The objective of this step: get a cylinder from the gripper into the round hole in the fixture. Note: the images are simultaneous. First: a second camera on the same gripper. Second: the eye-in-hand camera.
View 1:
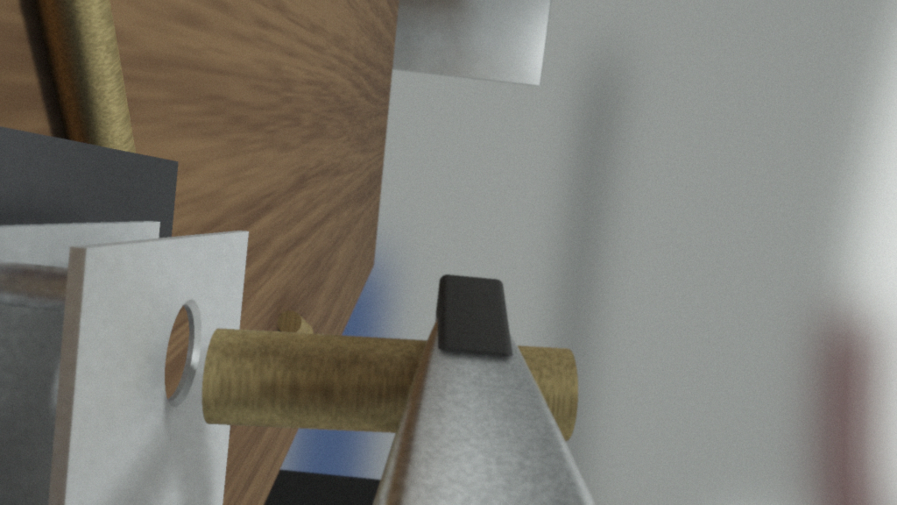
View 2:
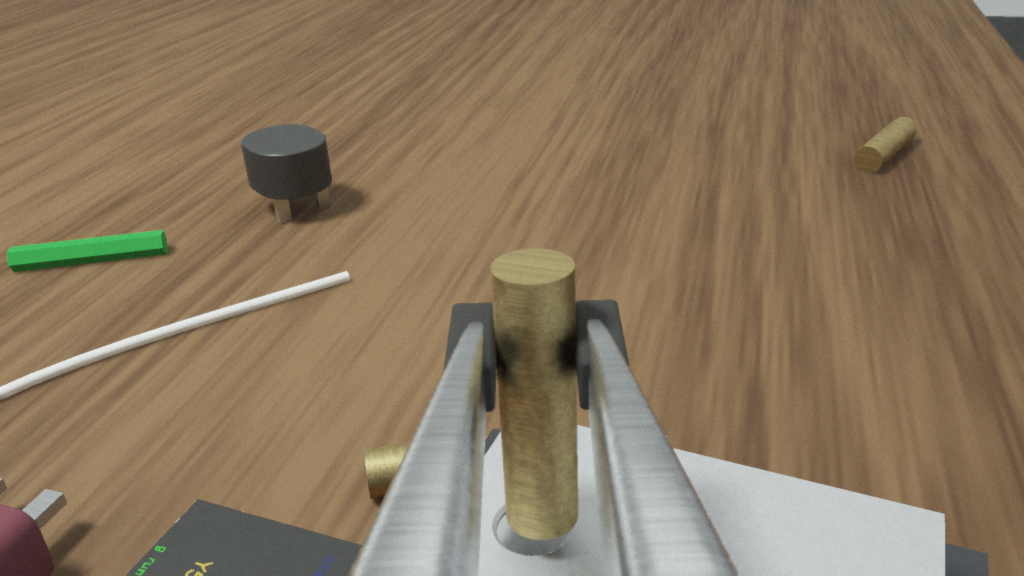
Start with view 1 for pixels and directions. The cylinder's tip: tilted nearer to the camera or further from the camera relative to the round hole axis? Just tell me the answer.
Nearer
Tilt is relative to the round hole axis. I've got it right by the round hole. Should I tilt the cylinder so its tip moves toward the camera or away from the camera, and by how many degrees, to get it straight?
Tip away from the camera, 2.7°
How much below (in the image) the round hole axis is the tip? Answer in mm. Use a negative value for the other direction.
+3.0
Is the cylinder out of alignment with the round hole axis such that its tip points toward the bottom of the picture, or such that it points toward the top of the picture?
Down
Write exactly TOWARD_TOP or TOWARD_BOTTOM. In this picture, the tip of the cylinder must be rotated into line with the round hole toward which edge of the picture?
TOWARD_TOP
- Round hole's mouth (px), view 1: [184, 352]
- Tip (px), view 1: [214, 375]
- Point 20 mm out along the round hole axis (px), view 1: [312, 366]
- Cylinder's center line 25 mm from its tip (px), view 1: [375, 384]
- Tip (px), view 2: [542, 514]
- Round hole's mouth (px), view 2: [532, 524]
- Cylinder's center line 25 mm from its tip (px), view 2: [538, 411]
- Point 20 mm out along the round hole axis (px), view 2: [529, 451]
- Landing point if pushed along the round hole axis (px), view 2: [542, 532]
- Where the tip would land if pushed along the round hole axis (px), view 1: [180, 372]
